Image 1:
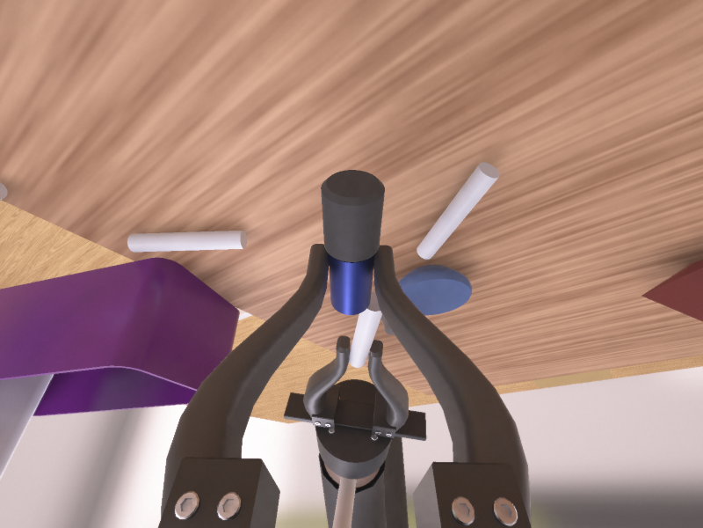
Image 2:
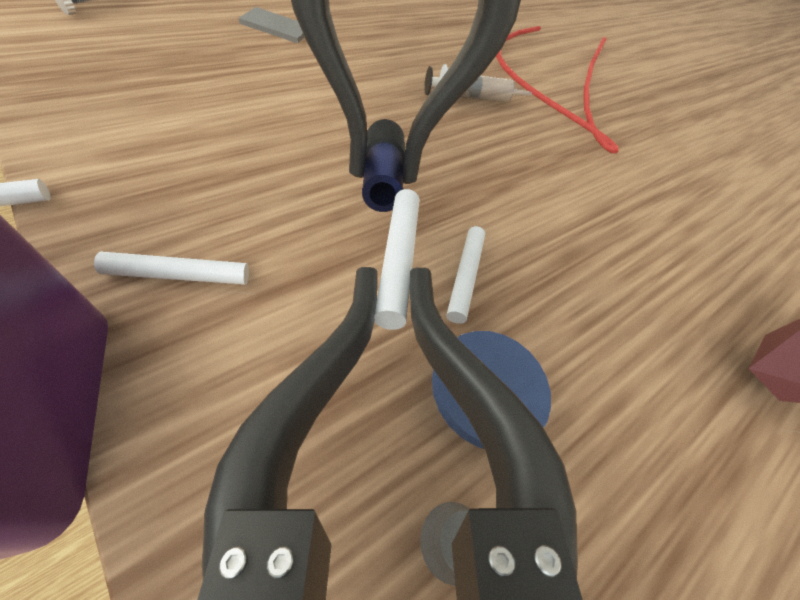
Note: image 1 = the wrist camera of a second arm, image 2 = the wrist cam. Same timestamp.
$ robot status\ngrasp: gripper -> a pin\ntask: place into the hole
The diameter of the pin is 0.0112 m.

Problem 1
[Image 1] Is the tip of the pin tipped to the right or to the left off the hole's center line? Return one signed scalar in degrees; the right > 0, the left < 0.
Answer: 5.7
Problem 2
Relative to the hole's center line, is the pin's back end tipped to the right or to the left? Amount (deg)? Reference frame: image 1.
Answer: 5.7° left
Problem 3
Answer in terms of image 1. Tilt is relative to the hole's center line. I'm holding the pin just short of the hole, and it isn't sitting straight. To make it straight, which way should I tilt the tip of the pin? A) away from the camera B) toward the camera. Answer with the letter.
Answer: A
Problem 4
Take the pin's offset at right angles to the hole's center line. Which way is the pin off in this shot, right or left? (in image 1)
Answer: It's off to the right.
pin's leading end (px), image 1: (374, 301)
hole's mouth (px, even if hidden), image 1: (350, 298)
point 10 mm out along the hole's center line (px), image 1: (350, 311)
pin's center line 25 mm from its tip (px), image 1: (366, 326)
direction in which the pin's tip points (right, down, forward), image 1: [0.11, -0.64, -0.76]
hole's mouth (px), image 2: (382, 194)
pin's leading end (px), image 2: (407, 199)
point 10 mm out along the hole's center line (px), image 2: (382, 206)
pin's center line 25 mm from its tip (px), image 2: (401, 236)
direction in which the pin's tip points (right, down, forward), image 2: [0.10, -0.78, 0.62]
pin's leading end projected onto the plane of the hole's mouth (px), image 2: (407, 197)
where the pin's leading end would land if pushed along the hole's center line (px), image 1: (374, 299)
